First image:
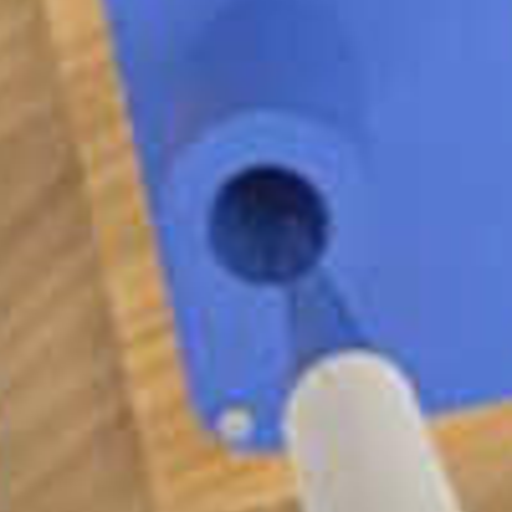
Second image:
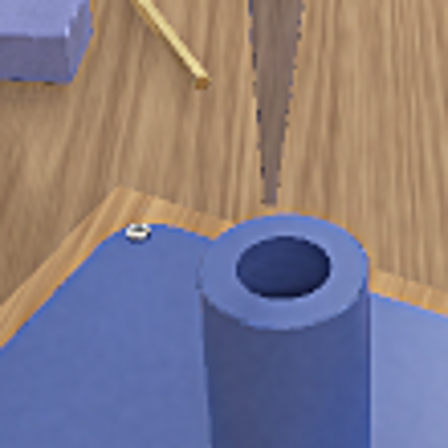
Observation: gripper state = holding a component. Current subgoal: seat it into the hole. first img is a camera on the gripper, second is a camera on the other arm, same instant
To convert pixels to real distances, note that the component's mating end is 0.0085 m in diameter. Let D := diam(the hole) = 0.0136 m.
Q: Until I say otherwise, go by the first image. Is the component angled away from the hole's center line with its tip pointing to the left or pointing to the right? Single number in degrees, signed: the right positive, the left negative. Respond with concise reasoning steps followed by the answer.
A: Tip at [286, 224]
30 mm back along its center line: [333, 367]
If it were straight, that would be at [286, 382]
The difference has a component of 47.0 px to the right
At about 11.58 px/mm, that's 47.0 / 11.58 = 4.1 mm
Its back end leans asin(4.1 / 30) = 8° that way, so its tip points to the left
=> -8
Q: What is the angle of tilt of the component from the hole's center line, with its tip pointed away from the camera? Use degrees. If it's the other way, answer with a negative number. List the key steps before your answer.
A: Tip at [286, 224]
30 mm back along its center line: [333, 367]
If it were straight, that would be at [286, 382]
The difference has a component of 13.5 px nearer to the camera
At about 11.58 px/mm, that's 13.5 / 11.58 = 1.2 mm
Its back end leans asin(1.2 / 30) = 2° that way, so its tip points further from the camera
=> 2
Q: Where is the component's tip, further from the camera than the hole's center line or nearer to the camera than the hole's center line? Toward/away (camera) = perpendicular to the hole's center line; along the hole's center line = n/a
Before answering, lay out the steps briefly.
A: The first image: tip at [286, 224], hole at [268, 225]
The second image: tip at [269, 203], hole at [283, 267]
Let g be the gap along the axis, d the offset away from the first image's camera, and s the offset to the right in the first image
s ≈ 1.9 mm
In the first image it looks -0.2 mm out along the axis: 0.41 g + 0.91 d - 0.01 s = -0.2
In the second image it looks 9.1 mm out along the axis: 0.75 g - 0.45 d + 0.48 s = 9.1
Solving: g = 8.5 mm, d = -4.0 mm
=> nearer
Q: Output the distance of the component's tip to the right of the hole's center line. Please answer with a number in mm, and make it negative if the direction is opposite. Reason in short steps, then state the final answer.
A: Tip at [286, 224], hole at [268, 225]
Gap along the axis ≈ 8.4 mm
Pushed straight in, it lands at [286, 189]
Its miss has a component of 17.4 px to the right
Scale that way ≈ 9.14 px/mm
Offset = 17.4 / 9.14 = 1.9 mm
=> 1.9
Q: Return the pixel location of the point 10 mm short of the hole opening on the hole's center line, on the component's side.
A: [267, 269]
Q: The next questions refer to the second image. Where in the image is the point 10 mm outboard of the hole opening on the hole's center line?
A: [281, 213]
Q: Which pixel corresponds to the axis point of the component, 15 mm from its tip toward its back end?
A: [272, 111]
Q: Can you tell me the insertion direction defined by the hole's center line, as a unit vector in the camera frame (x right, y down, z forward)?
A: [0.00, 0.82, 0.57]
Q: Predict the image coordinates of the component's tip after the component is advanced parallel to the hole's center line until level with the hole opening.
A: [271, 248]
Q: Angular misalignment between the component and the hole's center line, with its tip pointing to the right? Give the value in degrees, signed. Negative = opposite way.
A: -4
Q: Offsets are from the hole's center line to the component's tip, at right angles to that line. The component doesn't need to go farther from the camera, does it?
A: No, it doesn't.
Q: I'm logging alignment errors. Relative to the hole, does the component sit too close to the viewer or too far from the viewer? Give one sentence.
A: It sits too far from the viewer.
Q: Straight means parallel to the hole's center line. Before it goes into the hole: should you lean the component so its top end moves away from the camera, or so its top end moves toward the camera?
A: toward
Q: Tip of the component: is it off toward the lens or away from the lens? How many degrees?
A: Toward the lens, 7°
